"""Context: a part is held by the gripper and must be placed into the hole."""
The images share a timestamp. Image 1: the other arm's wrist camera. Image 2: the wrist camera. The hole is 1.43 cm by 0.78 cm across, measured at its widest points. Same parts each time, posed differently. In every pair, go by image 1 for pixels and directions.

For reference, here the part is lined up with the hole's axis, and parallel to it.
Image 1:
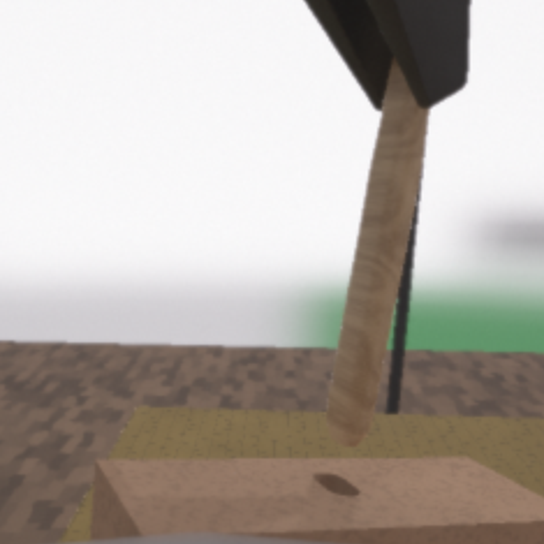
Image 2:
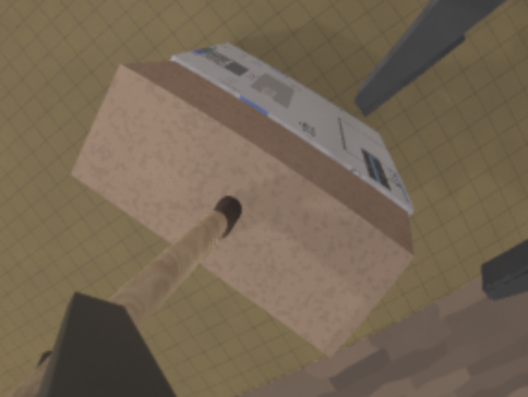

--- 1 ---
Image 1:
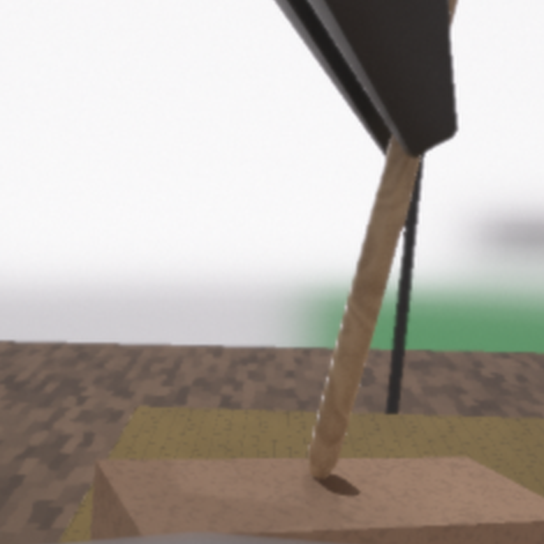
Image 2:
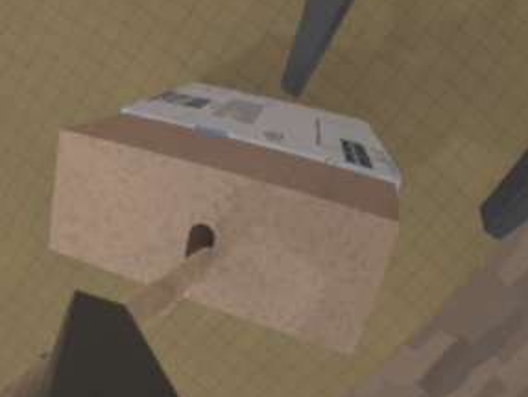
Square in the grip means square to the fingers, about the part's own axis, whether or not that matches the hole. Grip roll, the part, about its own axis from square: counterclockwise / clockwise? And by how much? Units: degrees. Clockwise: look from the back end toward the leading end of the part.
clockwise, 11°
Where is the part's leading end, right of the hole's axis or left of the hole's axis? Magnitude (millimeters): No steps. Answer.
left, 4.2 mm
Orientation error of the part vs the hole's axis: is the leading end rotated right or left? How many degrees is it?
left, 4°
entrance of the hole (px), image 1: (335, 484)
